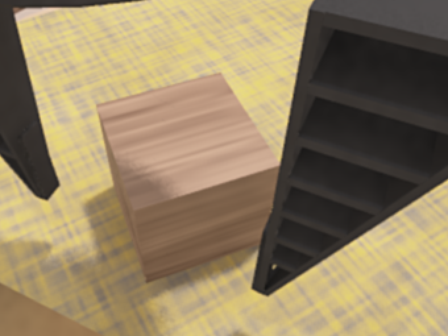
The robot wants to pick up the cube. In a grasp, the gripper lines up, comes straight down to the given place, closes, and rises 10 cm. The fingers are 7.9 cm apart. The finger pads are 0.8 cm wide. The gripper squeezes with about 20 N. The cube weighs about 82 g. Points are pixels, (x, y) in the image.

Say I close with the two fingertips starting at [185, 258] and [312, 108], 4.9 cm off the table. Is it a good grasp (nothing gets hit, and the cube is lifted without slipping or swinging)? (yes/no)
no
